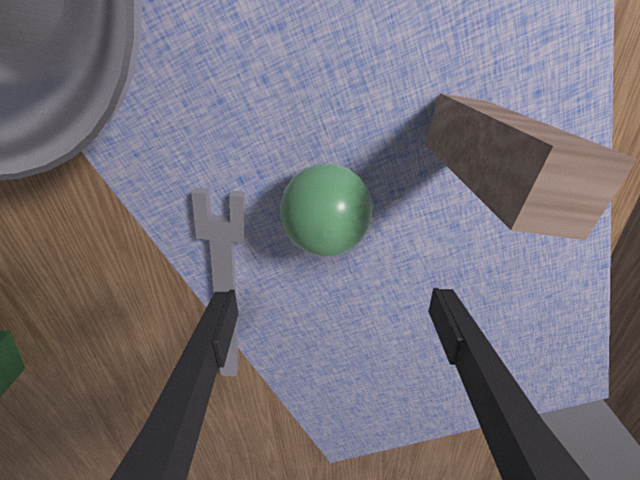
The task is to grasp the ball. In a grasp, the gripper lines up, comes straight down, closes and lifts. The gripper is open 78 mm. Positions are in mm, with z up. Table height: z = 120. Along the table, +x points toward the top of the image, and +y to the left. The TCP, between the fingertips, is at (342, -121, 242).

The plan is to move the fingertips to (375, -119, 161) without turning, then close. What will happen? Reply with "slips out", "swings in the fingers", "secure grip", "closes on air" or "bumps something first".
closes on air

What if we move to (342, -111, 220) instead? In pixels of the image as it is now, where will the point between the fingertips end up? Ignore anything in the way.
(311, 269)

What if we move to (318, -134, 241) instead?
(362, 340)
